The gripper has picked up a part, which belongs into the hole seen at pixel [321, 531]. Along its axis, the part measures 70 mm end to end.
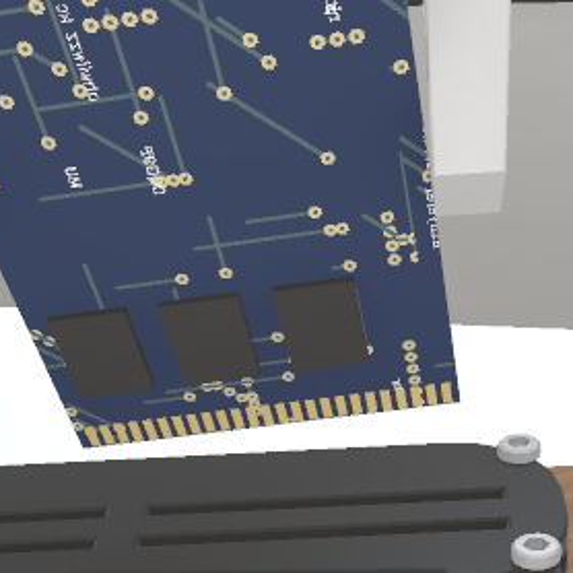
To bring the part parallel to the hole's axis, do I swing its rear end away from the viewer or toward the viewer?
away
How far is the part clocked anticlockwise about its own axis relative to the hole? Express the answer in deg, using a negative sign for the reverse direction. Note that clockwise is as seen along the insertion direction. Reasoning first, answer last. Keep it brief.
Across its leading end, its midline runs from (88, 444) to (455, 399)
Matched to the hole, that would run from (88, 444) to (455, 399)
So it's rolled about 0°
So: 0
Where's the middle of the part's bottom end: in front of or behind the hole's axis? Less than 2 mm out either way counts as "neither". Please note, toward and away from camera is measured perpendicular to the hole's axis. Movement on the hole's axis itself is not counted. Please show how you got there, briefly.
Leading end at (269, 422), hole at (321, 531)
Gap along the axis ≈ 16.8 mm
Pushed straight in, it lands at (282, 530)
Its miss has a component of 5.1 px away from the viewer
Scale that way ≈ 3.49 px/mm
Offset = 5.1 / 3.49 = 1.5 mm
So: neither
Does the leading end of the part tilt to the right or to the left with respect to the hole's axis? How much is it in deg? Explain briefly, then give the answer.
Leading end at (269, 422)
50 mm back along its center line: (168, 84)
If it were straight, that would be at (221, 21)
The difference has a component of 55.3 px to the left
At about 9.18 px/mm, that's 55.3 / 9.18 = 6.0 mm
Its rear end leans asin(6.0 / 50) = 7° that way, so its leading end points to the right
So: right, 7°
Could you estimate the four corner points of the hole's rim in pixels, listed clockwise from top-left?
(137, 535), (508, 517), (509, 527), (134, 545)
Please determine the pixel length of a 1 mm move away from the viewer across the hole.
3.5
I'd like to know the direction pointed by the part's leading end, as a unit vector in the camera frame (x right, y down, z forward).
[0.15, 0.59, 0.79]
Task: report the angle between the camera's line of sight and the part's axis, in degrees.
47°
